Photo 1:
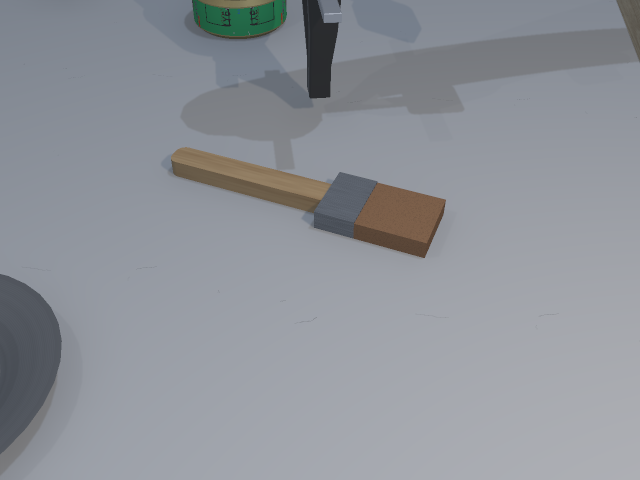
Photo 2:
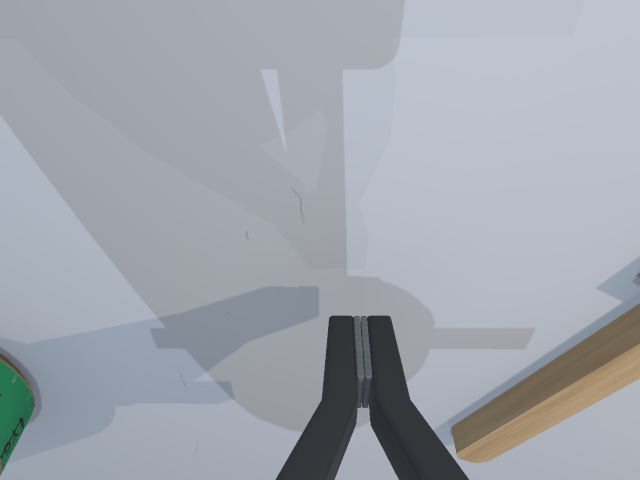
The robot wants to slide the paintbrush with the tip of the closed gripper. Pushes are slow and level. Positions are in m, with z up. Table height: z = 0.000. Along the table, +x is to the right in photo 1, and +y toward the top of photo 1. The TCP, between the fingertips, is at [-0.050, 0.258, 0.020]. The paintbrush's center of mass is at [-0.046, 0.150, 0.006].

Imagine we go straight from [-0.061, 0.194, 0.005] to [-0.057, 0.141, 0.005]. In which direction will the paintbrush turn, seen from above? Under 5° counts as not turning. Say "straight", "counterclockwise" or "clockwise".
counterclockwise
